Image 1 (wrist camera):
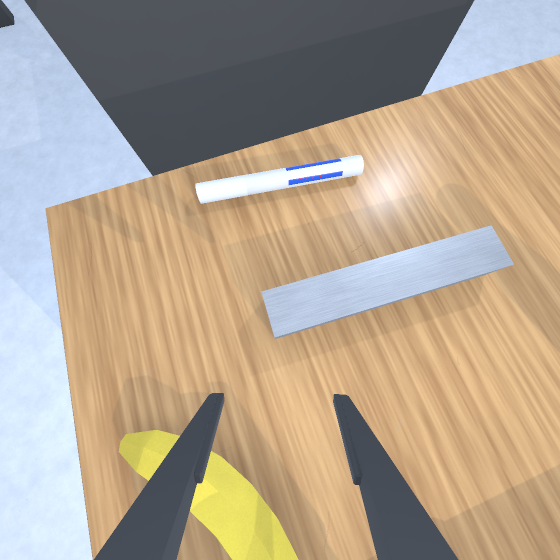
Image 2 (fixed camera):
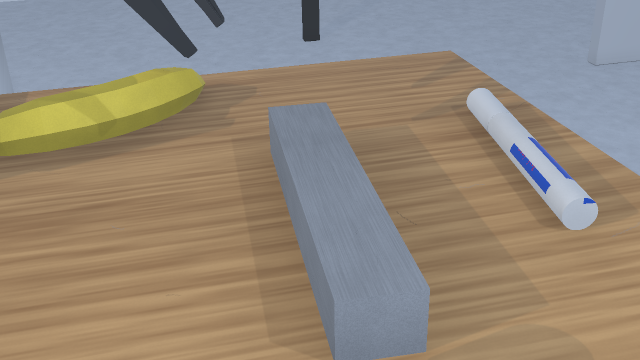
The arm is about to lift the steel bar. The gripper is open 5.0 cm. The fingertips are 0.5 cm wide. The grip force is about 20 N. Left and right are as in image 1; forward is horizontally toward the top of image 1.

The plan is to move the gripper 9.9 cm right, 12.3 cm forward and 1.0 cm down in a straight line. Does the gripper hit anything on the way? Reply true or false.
false
